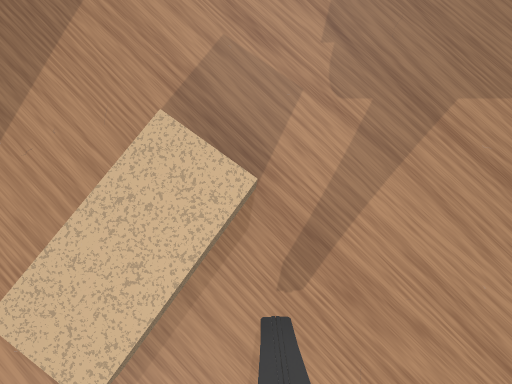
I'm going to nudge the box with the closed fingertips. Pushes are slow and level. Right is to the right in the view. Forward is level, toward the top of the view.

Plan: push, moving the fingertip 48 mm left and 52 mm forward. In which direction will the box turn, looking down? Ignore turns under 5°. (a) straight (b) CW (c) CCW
c
